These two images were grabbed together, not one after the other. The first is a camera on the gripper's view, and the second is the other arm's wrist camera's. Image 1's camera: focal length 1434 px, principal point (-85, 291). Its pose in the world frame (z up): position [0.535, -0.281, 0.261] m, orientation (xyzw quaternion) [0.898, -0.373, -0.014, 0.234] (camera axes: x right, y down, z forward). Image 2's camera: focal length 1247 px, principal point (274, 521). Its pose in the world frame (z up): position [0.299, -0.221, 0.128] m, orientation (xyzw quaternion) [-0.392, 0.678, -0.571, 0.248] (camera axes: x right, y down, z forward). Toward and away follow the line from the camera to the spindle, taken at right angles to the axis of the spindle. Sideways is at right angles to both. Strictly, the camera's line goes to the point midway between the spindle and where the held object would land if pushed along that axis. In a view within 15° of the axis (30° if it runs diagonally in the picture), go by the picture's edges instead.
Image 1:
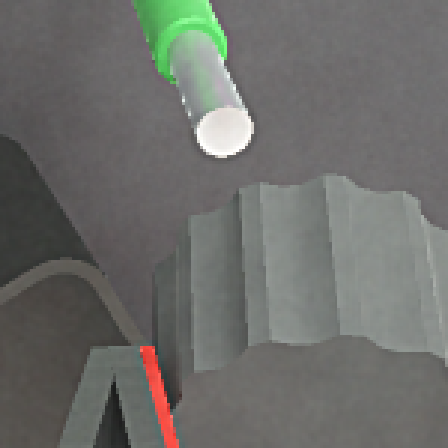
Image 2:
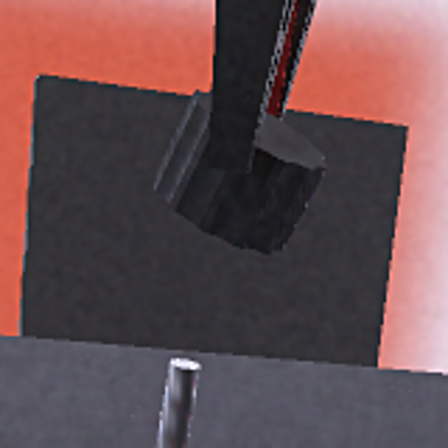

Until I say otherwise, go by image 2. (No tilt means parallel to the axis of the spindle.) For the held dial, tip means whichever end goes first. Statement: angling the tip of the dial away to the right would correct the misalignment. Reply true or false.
true

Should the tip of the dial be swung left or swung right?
It should be swung right.

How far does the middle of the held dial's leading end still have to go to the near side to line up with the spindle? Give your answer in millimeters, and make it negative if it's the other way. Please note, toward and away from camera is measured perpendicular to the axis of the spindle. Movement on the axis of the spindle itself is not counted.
2.1

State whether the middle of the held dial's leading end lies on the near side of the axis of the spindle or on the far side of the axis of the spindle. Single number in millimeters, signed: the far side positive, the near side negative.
2.1

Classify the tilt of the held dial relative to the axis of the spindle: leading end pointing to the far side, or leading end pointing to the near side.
far side

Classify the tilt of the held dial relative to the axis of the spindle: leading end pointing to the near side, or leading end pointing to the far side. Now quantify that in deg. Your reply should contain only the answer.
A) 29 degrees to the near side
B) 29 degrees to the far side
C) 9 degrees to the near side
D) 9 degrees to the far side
D

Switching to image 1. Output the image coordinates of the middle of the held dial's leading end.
(304, 280)

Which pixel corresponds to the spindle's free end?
(224, 131)

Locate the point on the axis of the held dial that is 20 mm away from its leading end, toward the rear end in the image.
(318, 433)

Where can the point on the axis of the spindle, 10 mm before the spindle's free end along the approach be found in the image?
(240, 167)

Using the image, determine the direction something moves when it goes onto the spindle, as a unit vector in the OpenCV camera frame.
[0.00, -0.53, 0.85]

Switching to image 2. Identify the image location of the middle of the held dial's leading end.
(219, 213)

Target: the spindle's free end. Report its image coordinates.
(185, 364)

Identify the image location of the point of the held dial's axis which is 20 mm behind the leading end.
(260, 130)

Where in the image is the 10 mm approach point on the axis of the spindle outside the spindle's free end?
(192, 321)

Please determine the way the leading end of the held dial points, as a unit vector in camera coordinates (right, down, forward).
[-0.45, 0.75, 0.48]

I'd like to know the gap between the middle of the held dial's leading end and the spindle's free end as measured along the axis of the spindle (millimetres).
34.1 mm

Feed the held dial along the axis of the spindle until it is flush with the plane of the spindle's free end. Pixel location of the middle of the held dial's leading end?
(193, 362)

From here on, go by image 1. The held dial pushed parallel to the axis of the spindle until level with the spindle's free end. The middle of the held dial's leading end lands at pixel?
(242, 142)
